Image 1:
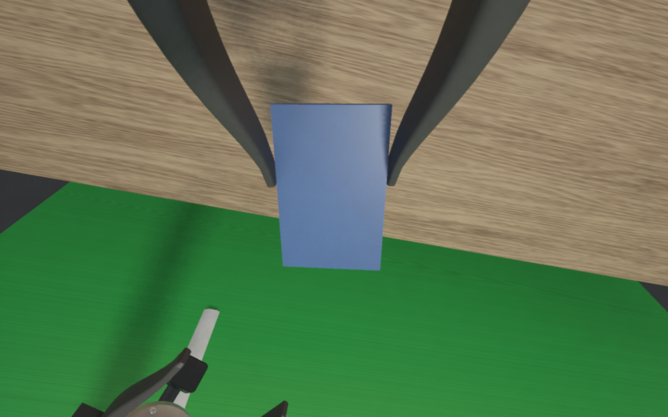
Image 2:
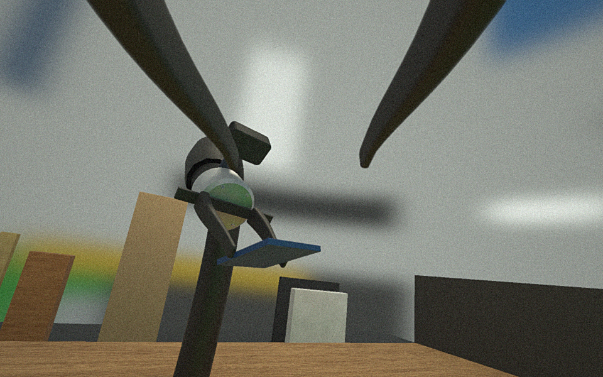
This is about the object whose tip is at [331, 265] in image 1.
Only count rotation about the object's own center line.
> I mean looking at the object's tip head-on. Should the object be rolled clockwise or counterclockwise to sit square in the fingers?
Clockwise
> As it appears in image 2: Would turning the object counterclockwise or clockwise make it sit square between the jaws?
Clockwise
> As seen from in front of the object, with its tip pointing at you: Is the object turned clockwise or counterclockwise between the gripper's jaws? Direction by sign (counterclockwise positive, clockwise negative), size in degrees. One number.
4.8
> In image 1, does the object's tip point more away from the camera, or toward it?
Away
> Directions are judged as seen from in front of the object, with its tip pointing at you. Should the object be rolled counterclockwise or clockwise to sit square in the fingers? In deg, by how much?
Clockwise, 4.8°
